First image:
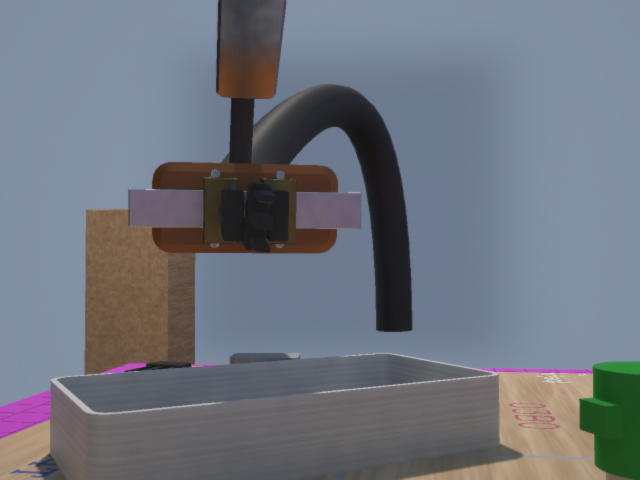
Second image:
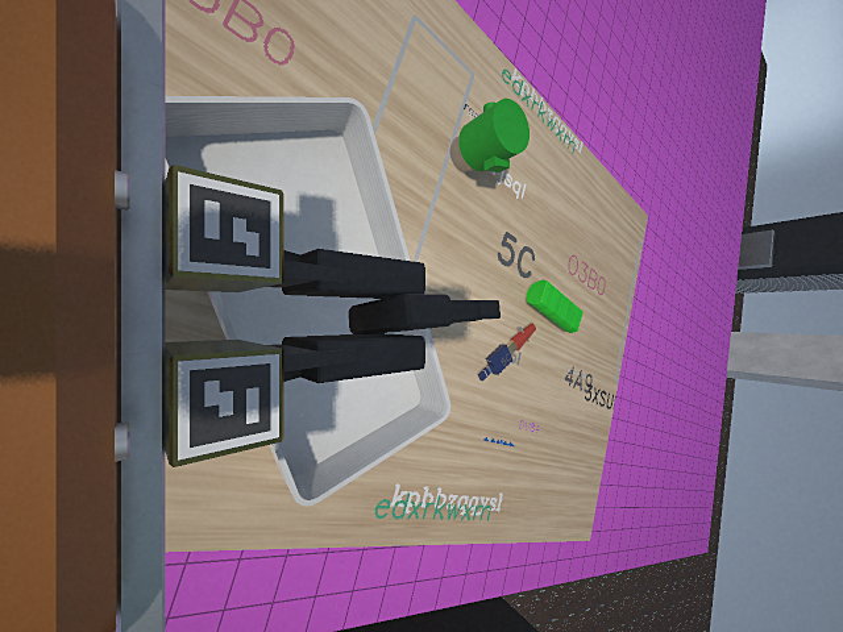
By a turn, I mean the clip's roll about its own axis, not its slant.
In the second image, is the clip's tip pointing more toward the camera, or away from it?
away
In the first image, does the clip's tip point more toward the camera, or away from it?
toward
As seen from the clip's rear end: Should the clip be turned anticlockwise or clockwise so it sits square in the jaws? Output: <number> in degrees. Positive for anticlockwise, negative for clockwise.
-6
